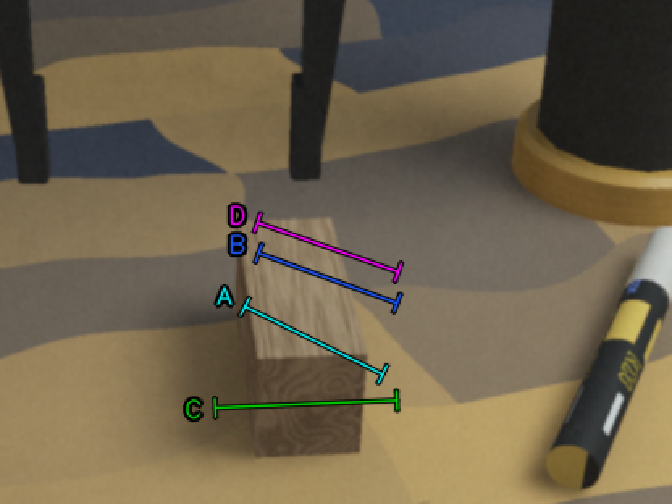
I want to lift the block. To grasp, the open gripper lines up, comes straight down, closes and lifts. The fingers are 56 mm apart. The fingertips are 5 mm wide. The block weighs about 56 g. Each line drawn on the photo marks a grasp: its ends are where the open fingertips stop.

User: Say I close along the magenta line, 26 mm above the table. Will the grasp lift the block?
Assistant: No
